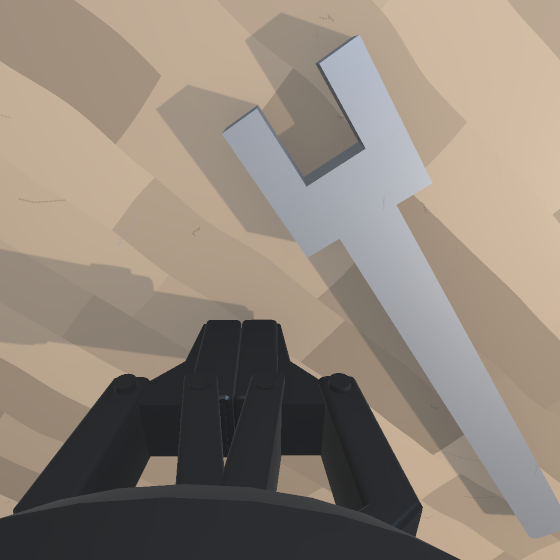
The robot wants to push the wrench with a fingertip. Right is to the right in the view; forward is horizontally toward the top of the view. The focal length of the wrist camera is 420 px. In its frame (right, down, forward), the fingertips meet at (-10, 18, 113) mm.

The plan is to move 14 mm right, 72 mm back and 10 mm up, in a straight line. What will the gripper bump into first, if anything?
Nothing
